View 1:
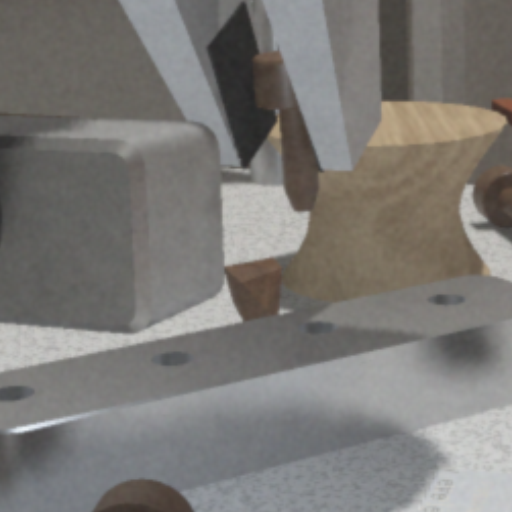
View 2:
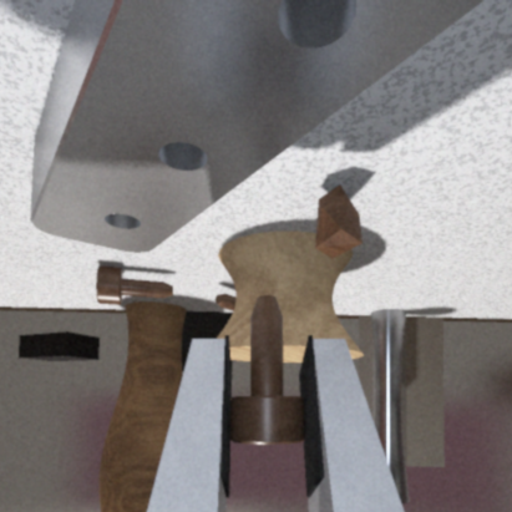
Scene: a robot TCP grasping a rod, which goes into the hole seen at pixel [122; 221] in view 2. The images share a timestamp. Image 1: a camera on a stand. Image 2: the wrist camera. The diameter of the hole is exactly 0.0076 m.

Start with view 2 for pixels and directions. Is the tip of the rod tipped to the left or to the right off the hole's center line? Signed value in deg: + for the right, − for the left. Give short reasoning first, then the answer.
Tip at (266, 298)
30 mm back along its center line: (267, 434)
If it were straight, that would be at (264, 433)
The difference has a component of 2.1 px to the right
At about 4.54 px/mm, that's 2.1 / 4.54 = 0.5 mm
Its rear end leans asin(0.5 / 30) = 1° that way, so its tip points to the left
Answer: -1
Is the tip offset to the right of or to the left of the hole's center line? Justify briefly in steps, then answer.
Tip at (266, 298), hole at (122, 221)
Gap along the axis ≈ 15.5 mm
Pushed straight in, it lands at (267, 229)
Its miss has a component of 145.2 px to the right
Scale that way ≈ 4.57 px/mm
Offset = 145.2 / 4.57 = 31.8 mm
Answer: right
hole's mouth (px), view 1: (446, 299)
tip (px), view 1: (303, 209)
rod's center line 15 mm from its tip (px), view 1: (298, 137)
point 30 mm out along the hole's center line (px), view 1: (444, 150)
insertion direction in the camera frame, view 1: [0.02, 0.97, 0.26]
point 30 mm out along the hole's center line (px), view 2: (117, 359)
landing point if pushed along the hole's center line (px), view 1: (305, 282)
